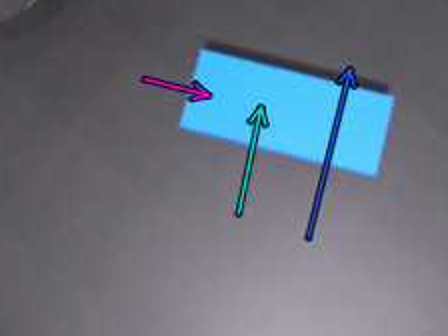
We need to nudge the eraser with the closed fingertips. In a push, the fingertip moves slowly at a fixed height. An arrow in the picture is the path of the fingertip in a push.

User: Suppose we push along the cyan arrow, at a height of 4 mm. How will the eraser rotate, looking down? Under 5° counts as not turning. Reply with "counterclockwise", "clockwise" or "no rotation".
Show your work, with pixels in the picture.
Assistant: The push goes from (238, 214) to (261, 107).
In the picture, it goes mostly up.
The center of mass is at (288, 114).
The push's line passes left of the center of mass.
Pushing up, left of the center of mass, turns it clockwise.
Answer: clockwise
